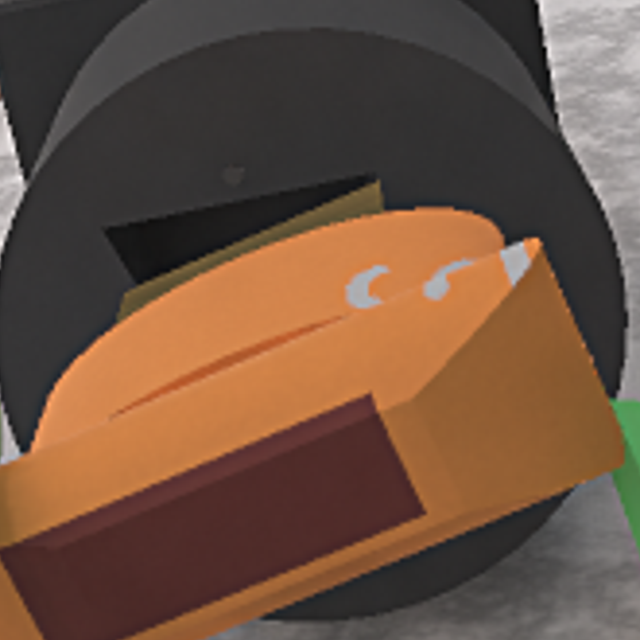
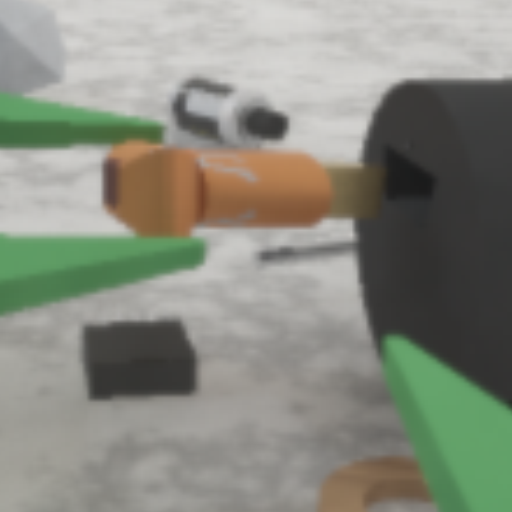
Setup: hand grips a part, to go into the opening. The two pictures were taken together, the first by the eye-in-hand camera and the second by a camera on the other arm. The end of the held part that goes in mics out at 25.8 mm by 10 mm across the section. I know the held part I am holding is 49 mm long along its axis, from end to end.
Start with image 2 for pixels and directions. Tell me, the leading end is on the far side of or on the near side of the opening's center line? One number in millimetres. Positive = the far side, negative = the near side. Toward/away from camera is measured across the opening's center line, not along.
-2

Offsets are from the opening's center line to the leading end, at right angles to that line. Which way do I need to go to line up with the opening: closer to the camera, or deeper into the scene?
Deeper into the scene.

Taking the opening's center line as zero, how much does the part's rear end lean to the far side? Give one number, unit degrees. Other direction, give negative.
0

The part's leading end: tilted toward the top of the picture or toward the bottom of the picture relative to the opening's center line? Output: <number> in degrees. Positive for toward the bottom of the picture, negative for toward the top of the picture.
2

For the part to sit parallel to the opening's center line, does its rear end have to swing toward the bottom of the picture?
Yes
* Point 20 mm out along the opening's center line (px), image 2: (308, 190)

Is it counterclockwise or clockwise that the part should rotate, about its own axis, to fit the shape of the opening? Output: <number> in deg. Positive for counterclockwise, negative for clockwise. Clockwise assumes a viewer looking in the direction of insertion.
-13

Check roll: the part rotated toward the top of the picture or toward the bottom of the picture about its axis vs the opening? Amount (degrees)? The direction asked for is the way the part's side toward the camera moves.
13° up
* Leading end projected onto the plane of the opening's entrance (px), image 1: (273, 244)
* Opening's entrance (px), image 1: (251, 254)
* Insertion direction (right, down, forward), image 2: [0.98, -0.03, 0.18]
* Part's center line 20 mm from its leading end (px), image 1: (269, 362)
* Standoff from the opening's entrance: 10 mm
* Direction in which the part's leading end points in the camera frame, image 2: [0.98, 0.01, 0.18]
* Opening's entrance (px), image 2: (406, 186)
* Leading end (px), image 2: (362, 189)
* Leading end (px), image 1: (273, 280)
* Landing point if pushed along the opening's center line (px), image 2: (410, 187)
